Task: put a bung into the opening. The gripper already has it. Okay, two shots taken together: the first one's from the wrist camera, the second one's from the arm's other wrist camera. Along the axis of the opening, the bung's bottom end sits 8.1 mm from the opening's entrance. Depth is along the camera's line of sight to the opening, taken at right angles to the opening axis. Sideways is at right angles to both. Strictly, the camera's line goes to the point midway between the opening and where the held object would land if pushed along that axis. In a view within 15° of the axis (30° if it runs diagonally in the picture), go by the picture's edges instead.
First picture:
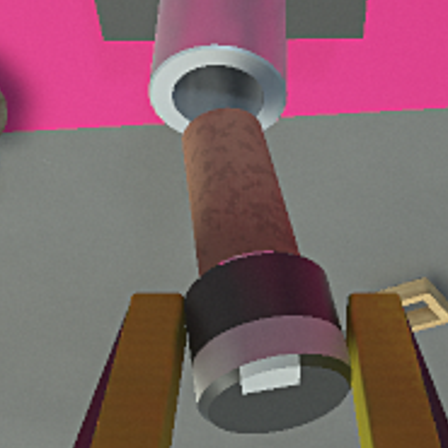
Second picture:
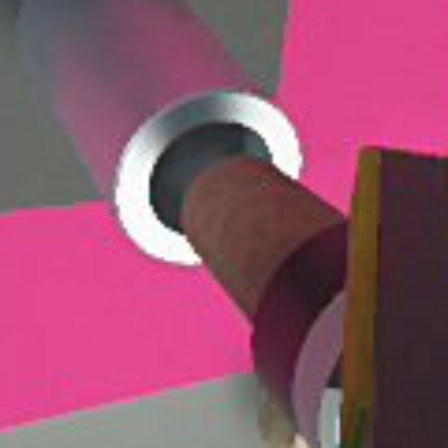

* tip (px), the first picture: [222, 136]
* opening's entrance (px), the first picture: [218, 98]
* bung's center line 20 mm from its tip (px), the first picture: [245, 246]
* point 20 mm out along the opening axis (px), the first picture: [213, 203]
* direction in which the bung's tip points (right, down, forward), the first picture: [-0.18, -0.75, 0.63]
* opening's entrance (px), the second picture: [211, 180]
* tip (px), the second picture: [237, 210]
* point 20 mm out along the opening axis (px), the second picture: [285, 282]
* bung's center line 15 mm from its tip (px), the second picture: [295, 265]
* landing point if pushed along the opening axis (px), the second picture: [209, 172]
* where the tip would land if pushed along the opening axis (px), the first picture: [224, 96]

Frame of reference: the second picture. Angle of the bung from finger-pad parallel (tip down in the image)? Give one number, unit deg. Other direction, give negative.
11

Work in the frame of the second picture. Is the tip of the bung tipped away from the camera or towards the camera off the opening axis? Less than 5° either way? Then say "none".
away

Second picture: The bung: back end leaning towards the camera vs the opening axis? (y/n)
yes

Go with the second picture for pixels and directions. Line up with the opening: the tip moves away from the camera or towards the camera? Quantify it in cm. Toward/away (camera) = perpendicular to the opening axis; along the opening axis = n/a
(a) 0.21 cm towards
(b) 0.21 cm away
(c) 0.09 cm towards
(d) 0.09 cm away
d

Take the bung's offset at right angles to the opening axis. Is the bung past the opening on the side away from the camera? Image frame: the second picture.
No

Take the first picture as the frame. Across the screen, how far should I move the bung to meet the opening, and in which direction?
0.9 mm to the left

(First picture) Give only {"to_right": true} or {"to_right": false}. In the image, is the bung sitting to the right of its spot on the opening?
{"to_right": true}

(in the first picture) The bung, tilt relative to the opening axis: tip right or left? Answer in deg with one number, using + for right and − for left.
-10

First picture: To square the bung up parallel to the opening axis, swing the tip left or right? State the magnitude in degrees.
10° right
